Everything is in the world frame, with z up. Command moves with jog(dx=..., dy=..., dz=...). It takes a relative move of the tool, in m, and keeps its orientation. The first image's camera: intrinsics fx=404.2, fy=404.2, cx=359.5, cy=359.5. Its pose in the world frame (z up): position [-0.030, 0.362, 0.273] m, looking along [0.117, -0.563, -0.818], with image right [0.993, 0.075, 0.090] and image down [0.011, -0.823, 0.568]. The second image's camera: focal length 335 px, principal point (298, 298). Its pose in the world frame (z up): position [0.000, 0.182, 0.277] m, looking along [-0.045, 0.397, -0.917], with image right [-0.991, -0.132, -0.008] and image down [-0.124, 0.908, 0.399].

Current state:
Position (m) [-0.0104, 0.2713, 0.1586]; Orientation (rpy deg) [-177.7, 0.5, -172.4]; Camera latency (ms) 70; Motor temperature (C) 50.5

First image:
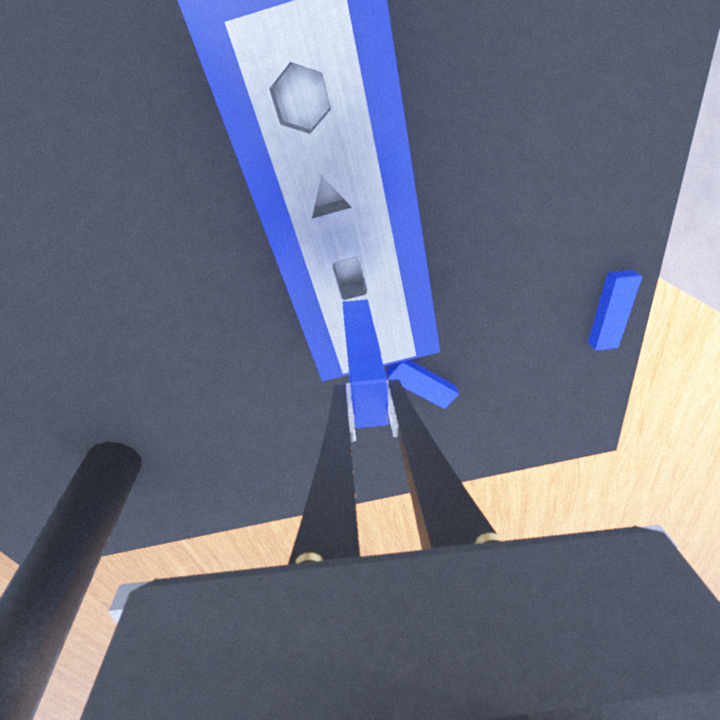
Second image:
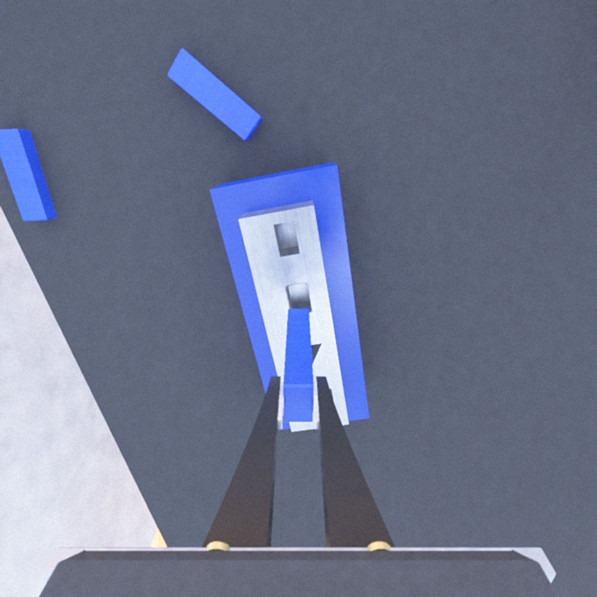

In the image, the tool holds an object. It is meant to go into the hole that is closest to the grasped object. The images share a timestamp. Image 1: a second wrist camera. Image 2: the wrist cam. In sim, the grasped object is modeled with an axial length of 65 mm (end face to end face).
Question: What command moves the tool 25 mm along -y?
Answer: jog(dx=0.0000, dy=-0.0250, dz=0.0000)
